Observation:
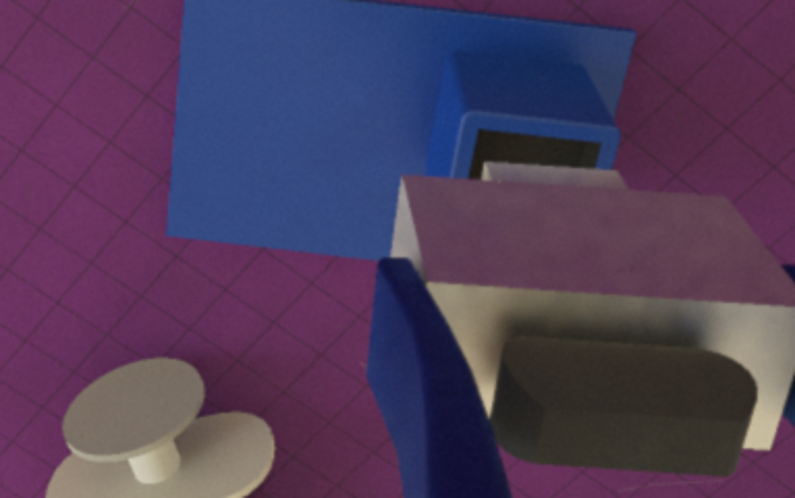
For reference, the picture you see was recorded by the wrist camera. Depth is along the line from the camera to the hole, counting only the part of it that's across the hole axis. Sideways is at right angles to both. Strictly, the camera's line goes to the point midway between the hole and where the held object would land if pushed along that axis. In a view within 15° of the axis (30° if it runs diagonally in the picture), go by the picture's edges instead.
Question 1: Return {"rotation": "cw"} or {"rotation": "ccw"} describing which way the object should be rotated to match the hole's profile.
{"rotation": "cw"}
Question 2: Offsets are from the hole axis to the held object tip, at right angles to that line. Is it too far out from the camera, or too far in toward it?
Too far in toward the camera, 2.8 mm.
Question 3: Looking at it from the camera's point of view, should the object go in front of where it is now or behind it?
behind
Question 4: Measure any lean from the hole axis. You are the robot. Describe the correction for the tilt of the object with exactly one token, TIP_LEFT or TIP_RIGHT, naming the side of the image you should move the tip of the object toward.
TIP_RIGHT
